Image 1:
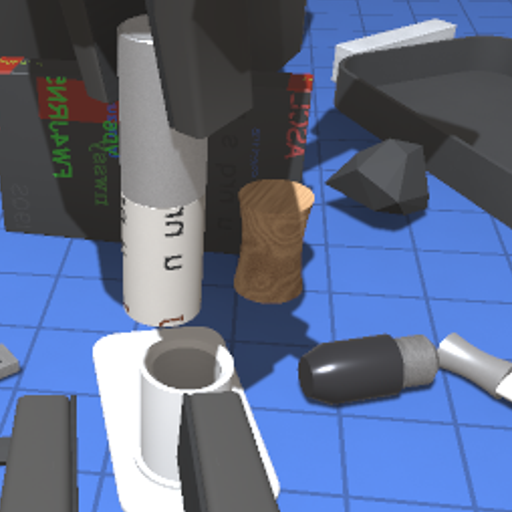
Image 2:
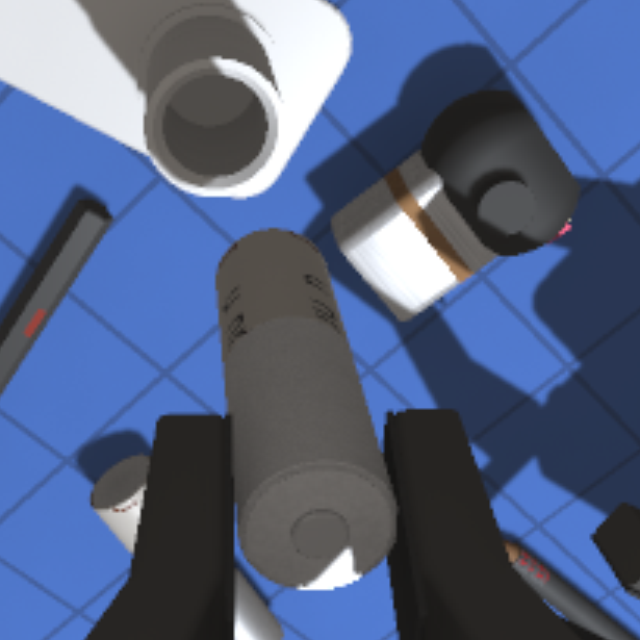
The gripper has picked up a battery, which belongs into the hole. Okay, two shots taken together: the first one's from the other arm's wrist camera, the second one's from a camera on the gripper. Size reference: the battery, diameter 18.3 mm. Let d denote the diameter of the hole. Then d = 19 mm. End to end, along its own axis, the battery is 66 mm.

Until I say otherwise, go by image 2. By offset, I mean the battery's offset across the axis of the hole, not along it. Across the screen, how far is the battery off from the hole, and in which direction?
5.4 mm to the right
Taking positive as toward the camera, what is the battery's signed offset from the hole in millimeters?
-16.4 mm
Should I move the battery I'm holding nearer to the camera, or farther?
I should move it nearer.
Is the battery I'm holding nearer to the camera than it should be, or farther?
It's farther than it should be.
